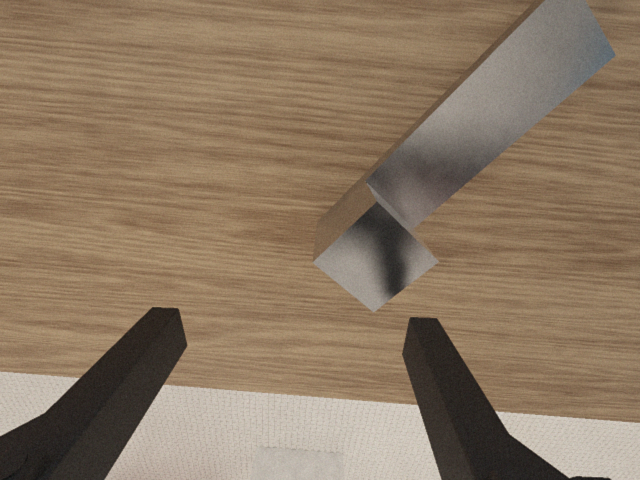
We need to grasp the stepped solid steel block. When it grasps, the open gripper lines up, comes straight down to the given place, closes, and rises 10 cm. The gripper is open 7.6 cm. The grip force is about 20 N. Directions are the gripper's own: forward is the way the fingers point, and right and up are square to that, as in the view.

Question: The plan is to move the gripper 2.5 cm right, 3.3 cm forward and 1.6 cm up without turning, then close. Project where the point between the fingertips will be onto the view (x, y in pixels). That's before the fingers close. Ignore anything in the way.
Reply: (361, 251)

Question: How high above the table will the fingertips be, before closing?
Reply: 2.6 cm

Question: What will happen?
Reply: It's held firmly, and lifts cleanly.

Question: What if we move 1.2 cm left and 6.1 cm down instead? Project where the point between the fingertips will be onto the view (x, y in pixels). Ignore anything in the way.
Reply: (267, 438)

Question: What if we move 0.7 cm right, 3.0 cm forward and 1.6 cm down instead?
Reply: (317, 313)

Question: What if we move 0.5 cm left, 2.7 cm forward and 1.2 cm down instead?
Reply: (289, 309)

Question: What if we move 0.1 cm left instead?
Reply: (289, 332)
